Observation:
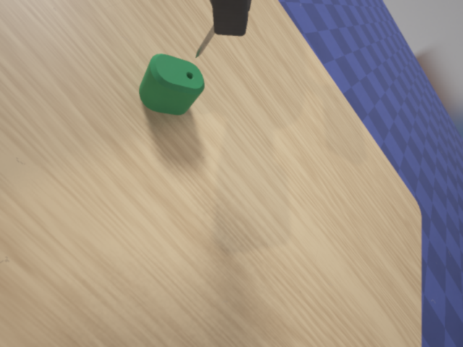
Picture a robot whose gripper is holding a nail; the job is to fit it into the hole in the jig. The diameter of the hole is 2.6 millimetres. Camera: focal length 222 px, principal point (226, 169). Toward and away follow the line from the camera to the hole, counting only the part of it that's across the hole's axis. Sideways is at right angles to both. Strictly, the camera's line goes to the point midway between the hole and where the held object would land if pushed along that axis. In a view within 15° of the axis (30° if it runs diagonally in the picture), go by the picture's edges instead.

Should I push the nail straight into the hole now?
Not yet. Shift the nail 2 mm right and 1 mm to the near side. Then slide it straight in.
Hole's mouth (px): (190, 75)
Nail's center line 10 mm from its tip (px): (208, 37)
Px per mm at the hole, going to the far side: 1.7
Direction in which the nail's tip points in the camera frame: [-0.55, 0.28, 0.79]
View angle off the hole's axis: 48°
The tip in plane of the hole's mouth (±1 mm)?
No
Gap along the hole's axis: 8 mm
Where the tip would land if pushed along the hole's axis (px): (186, 71)
